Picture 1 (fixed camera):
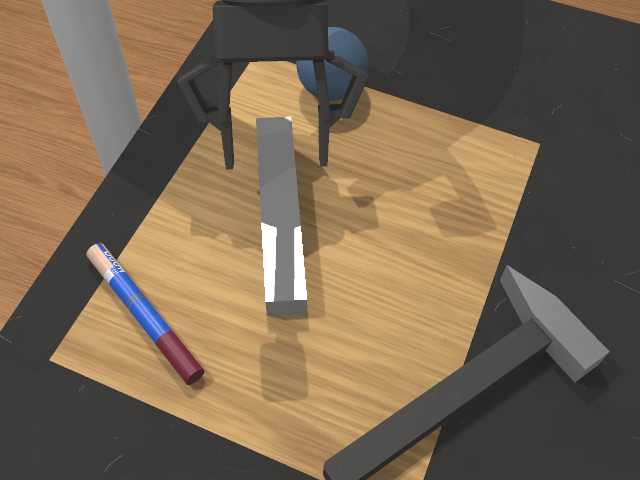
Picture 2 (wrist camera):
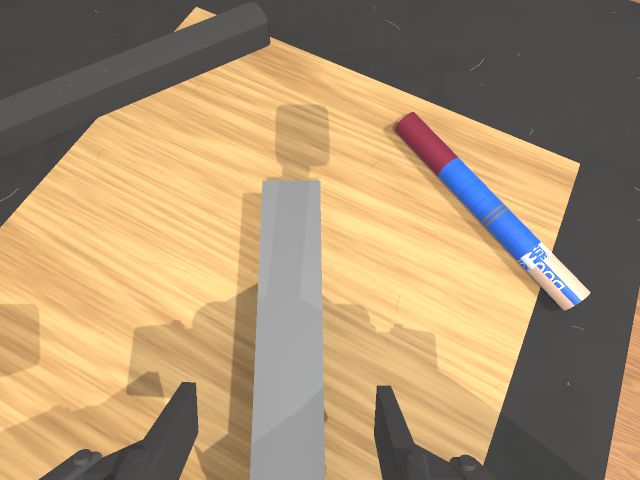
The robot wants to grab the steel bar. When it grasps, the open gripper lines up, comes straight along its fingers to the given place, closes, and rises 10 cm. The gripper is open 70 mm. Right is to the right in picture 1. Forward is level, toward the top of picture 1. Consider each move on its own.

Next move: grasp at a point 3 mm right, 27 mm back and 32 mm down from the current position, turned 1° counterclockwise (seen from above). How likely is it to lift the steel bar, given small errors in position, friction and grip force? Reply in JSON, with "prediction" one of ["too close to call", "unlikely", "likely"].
{"prediction": "likely"}

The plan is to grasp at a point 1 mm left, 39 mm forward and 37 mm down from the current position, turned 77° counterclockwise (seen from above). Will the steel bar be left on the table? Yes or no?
Yes

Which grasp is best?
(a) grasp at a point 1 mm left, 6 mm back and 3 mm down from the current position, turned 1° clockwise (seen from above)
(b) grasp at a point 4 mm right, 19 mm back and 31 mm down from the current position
(b)
